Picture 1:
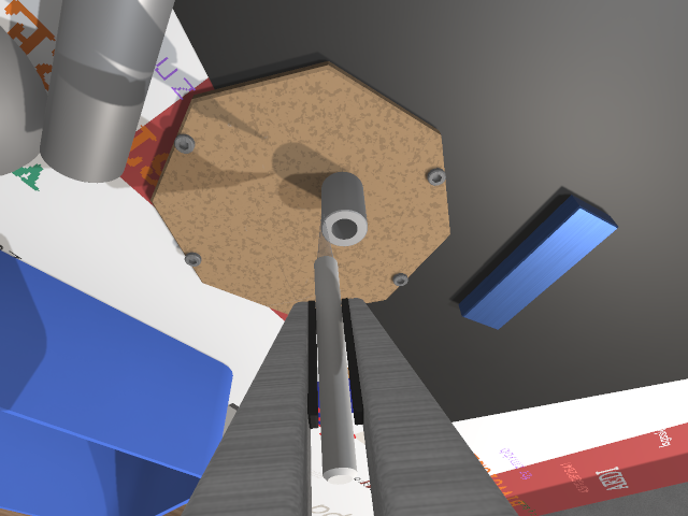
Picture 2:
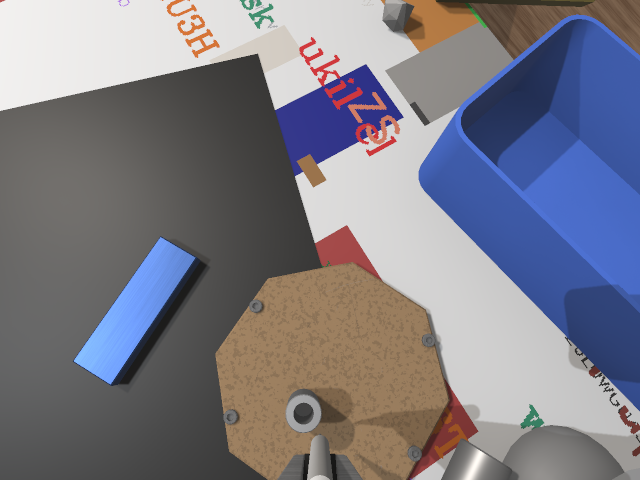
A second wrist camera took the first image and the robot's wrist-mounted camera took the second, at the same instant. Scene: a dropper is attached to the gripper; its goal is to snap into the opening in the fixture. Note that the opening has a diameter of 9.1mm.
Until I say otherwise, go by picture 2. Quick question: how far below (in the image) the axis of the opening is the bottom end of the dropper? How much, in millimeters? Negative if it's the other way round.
+8.3
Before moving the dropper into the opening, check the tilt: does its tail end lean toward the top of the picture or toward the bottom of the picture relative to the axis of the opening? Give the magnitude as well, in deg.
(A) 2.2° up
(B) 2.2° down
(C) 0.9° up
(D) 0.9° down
A
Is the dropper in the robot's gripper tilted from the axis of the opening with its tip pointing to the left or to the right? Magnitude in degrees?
Right, 2.4°
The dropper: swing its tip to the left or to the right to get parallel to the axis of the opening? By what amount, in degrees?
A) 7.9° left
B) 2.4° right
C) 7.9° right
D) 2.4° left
D
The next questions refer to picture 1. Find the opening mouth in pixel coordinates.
(344, 229)
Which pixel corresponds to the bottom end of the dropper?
(322, 215)
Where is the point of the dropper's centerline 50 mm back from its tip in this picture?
(330, 339)
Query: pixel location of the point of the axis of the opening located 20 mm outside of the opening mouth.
(346, 268)
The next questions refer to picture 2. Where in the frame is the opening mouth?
(303, 413)
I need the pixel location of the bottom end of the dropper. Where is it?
(319, 434)
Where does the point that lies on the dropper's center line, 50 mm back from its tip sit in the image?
(319, 460)
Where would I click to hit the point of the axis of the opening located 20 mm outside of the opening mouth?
(303, 421)
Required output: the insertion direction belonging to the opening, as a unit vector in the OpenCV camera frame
[-0.04, 0.24, 0.97]
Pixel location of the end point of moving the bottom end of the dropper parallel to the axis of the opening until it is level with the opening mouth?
(319, 433)
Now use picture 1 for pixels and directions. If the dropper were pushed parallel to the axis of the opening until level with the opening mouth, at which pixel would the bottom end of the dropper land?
(322, 210)
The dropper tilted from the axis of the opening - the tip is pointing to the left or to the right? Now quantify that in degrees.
Left, 2.4°
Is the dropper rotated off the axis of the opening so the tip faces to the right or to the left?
Left
